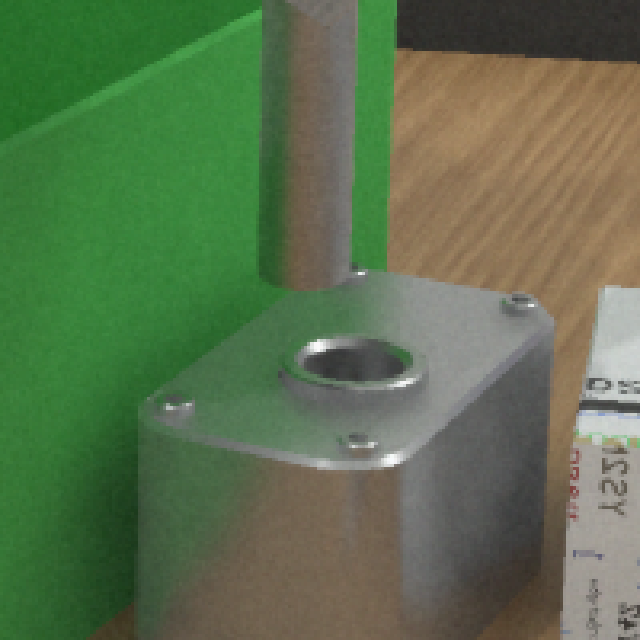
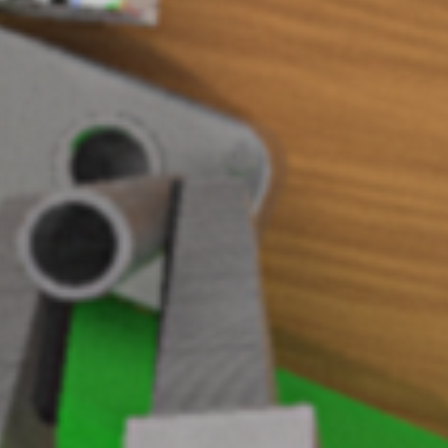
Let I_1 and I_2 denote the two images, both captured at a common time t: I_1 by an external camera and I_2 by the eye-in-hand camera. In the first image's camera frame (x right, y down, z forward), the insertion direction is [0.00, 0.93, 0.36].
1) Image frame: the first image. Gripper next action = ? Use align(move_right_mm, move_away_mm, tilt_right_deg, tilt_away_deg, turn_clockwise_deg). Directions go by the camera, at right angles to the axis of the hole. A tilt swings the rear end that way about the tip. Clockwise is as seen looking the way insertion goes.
align(6.4, 13.4, 0, 3, 0)
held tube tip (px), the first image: (303, 272)
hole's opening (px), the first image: (354, 359)
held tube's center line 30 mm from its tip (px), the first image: (309, 29)
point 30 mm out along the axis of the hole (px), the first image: (361, 125)
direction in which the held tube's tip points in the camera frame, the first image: [0.00, 0.91, 0.41]
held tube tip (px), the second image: (171, 208)
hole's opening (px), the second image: (106, 168)
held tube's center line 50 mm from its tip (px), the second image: (108, 231)
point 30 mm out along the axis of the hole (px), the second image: (53, 172)
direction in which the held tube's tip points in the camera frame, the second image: [-0.02, -0.07, 1.00]
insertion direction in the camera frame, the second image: [0.03, -0.07, 1.00]
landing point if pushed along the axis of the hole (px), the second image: (189, 203)
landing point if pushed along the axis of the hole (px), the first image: (300, 400)
